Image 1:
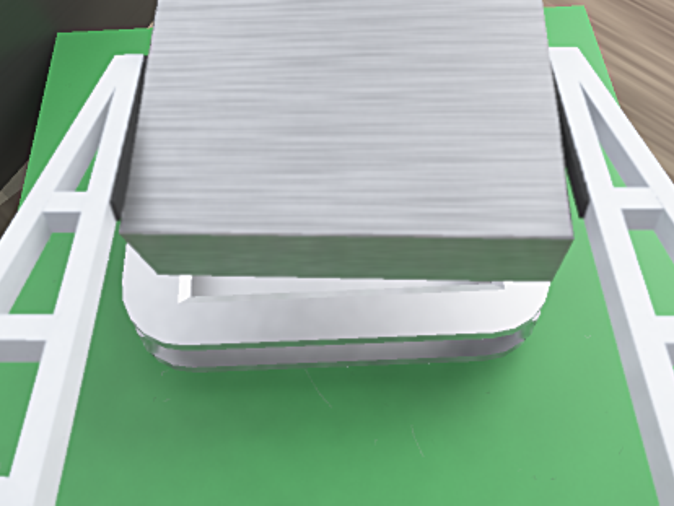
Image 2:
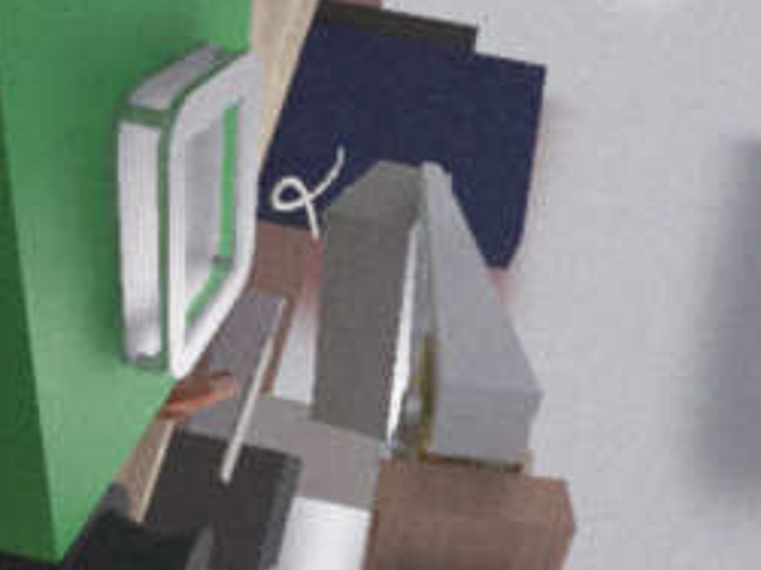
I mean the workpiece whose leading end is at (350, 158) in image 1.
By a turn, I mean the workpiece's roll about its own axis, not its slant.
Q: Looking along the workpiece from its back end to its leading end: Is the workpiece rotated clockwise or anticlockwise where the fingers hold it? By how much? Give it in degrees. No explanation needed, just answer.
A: 2 deg clockwise
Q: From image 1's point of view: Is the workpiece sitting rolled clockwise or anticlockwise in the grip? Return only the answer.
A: clockwise
